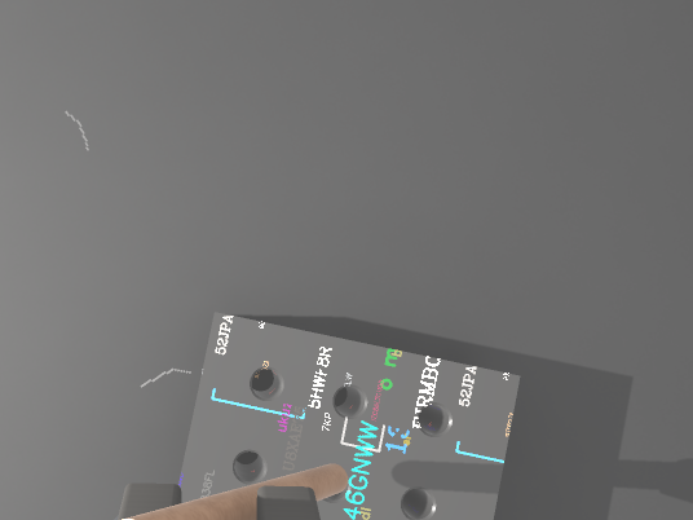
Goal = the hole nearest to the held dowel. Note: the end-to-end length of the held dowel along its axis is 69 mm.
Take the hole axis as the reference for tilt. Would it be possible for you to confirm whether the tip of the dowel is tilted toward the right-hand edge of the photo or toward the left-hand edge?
It is tilted toward the right-hand edge.
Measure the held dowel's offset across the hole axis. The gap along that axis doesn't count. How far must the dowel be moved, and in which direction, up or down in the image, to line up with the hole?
4.0 mm down
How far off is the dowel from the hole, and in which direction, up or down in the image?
4.0 mm up
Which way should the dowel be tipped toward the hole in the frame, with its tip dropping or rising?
rising
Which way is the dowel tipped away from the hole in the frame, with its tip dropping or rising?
dropping
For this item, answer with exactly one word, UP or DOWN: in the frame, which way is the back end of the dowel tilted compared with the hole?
UP
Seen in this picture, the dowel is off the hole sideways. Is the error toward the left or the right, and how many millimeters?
Toward the left, 1.9 mm
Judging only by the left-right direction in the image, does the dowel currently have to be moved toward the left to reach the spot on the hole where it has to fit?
No
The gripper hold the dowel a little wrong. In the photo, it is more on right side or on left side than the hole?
Left side
